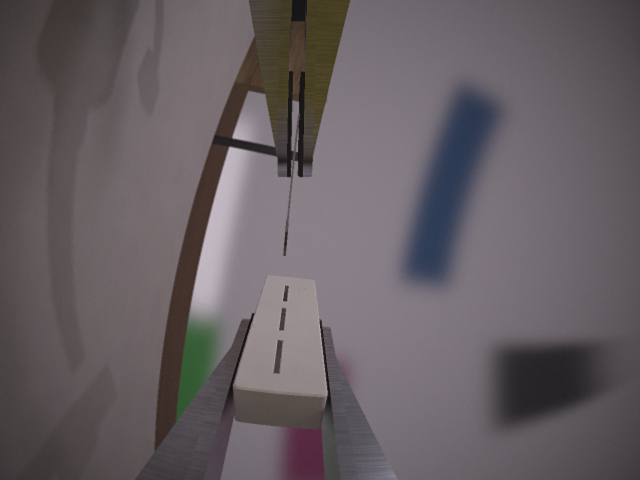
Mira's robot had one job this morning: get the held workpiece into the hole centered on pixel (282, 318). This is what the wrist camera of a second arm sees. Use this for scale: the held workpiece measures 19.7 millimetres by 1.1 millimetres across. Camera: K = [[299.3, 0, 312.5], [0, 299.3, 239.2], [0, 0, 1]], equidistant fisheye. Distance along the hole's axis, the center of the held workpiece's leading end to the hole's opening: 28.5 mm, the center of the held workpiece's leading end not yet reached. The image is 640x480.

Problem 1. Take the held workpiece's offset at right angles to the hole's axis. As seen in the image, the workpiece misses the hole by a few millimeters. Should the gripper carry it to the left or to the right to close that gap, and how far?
To the right, 1.8 mm
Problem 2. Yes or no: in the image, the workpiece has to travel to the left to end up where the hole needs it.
No
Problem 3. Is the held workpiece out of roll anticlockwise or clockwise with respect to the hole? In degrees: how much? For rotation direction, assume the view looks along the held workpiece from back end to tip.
Anticlockwise, 2°
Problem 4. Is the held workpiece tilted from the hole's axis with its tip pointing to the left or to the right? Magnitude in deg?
0°
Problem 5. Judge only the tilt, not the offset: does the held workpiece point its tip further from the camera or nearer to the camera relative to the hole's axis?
Further
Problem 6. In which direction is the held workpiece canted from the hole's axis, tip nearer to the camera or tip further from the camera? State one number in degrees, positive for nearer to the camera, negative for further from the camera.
-6
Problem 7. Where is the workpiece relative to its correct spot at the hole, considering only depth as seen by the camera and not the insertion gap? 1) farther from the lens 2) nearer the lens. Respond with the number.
1
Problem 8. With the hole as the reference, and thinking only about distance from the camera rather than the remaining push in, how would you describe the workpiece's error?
Further from the camera than the target
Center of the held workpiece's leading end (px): [285, 247]
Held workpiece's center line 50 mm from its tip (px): [296, 130]
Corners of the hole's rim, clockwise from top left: [281, 307], [286, 307], [283, 330], [278, 329]
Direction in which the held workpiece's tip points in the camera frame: [-0.12, 0.94, 0.32]
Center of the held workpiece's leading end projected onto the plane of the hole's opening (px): [279, 305]
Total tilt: 6°
